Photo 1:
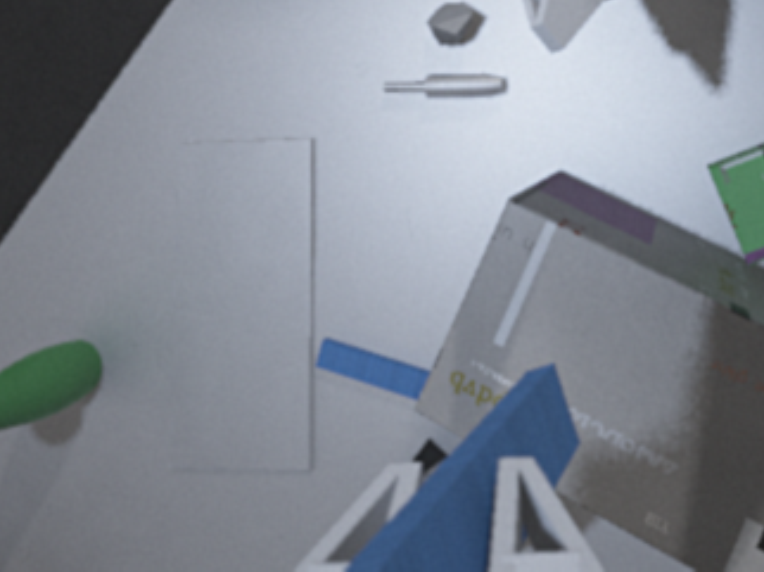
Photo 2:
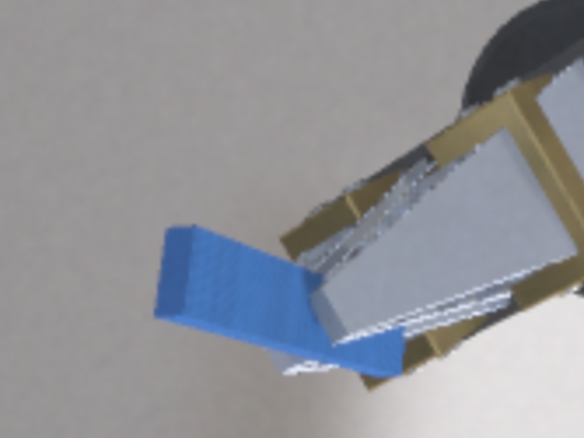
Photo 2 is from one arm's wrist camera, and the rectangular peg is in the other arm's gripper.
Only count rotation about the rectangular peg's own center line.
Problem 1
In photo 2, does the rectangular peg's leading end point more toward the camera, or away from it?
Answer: toward
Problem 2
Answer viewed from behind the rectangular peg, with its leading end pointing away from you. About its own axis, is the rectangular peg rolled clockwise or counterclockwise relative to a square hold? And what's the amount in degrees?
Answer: 18° counterclockwise
